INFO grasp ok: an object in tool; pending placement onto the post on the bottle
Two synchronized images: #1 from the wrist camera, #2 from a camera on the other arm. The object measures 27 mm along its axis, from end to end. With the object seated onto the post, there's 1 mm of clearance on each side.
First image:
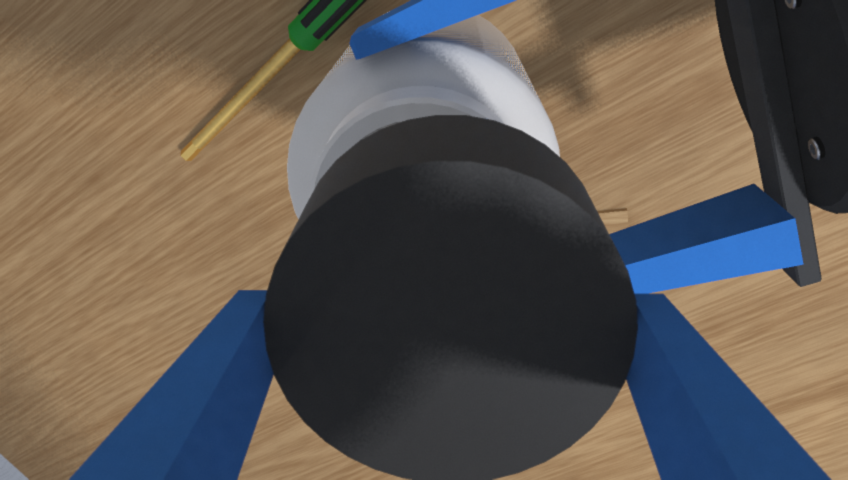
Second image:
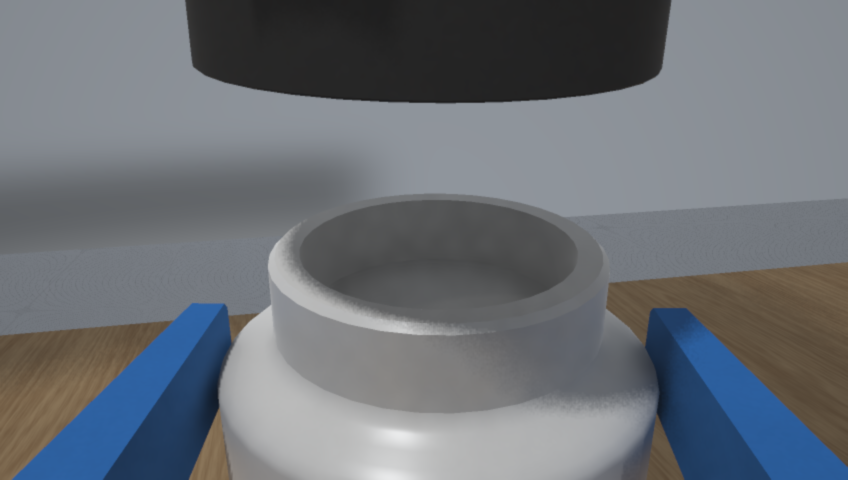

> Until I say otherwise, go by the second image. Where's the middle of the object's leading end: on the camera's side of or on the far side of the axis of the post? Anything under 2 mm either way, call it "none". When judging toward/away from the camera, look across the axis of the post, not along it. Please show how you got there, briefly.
The second image: leading end at (426, 57), post at (438, 244)
The first image: leading end at (448, 264), post at (420, 209)
Let g be the gap along the axis, d the offset away from the second image's camera, and s the offset to the right in the second image
s ≈ -1.8 mm
In the second image it looks 24.4 mm out along the axis: 0.92 g + 0.39 d = 24.4
In the first image it looks 6.4 mm across the axis (right is positive): -0.9 d - 0.44 s = 6.4
Solving: g = 29.2 mm, d = -6.2 mm
Answer: Camera's side
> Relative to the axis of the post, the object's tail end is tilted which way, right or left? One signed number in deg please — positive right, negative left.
+1
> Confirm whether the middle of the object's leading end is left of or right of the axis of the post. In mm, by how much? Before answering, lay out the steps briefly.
Leading end at (426, 57), post at (438, 244)
Gap along the axis ≈ 29.1 mm
Pushed straight on, it lands at (426, 261)
Its miss has a component of 12.0 px left
Scale that way ≈ 6.67 px/mm
Offset = 12.0 / 6.67 = 1.8 mm
Answer: 1.8 mm left
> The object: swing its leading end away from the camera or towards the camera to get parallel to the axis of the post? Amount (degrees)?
0 deg
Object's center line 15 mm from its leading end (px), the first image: (448, 302)
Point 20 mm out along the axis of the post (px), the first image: (417, 246)
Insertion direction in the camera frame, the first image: [0.03, -0.42, 0.91]
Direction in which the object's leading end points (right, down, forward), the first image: [0.03, -0.40, 0.91]
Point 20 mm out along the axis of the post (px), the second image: (439, 116)
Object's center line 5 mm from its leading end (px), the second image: (427, 17)
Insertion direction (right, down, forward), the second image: [0.00, 0.92, 0.38]
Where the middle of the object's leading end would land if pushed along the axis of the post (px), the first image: (448, 207)
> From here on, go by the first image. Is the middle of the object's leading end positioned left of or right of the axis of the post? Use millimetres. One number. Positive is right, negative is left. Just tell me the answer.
+6.5
